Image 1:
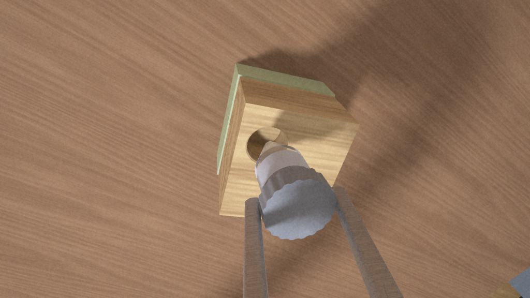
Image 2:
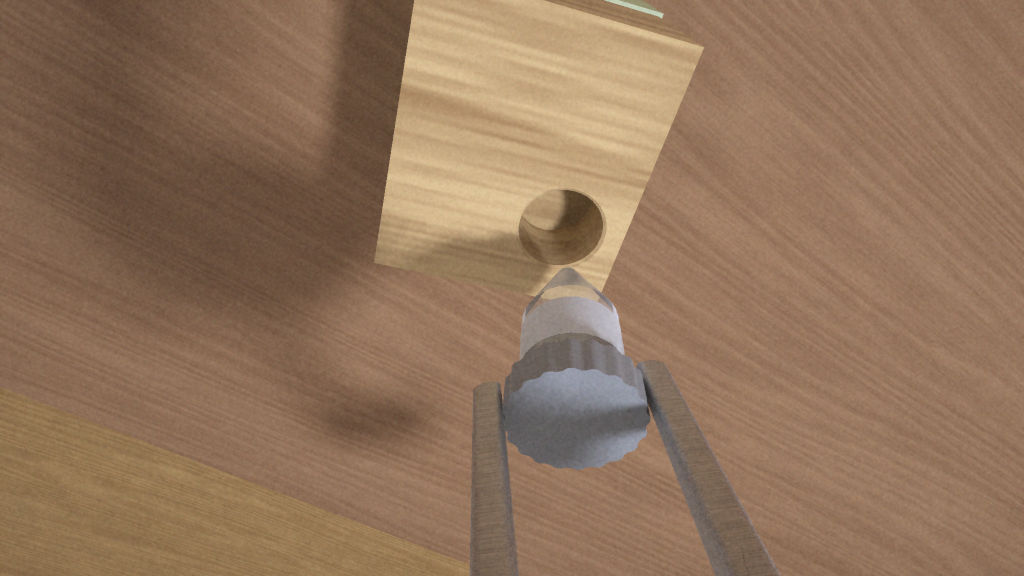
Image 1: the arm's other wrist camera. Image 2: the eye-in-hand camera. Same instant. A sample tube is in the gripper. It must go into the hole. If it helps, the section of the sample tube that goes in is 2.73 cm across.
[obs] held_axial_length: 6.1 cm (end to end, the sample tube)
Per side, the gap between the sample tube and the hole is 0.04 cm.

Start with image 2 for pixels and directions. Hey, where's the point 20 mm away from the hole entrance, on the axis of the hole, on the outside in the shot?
(567, 261)
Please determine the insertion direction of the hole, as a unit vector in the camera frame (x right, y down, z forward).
[-0.02, -0.55, 0.83]
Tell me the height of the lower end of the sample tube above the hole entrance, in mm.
14.6 mm
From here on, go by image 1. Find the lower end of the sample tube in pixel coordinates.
(269, 146)
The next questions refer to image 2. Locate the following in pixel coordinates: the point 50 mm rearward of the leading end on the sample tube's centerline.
(573, 389)
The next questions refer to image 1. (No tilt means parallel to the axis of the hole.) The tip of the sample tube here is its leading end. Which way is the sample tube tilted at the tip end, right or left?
Left
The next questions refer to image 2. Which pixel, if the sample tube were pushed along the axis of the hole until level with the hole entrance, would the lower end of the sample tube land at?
(563, 253)
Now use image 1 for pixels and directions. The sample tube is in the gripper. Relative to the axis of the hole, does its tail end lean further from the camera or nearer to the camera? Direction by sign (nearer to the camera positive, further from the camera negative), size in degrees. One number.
0.4
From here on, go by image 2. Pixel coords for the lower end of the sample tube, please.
(567, 276)
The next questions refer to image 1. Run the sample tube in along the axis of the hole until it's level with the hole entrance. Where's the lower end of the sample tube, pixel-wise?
(266, 135)
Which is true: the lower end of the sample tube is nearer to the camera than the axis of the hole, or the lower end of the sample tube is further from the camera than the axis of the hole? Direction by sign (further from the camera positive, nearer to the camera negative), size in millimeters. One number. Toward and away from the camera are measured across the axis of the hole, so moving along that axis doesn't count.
-8.7
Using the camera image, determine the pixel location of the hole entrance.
(267, 146)
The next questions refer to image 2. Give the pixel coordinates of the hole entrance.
(561, 230)
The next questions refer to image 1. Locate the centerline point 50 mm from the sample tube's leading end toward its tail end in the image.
(293, 196)
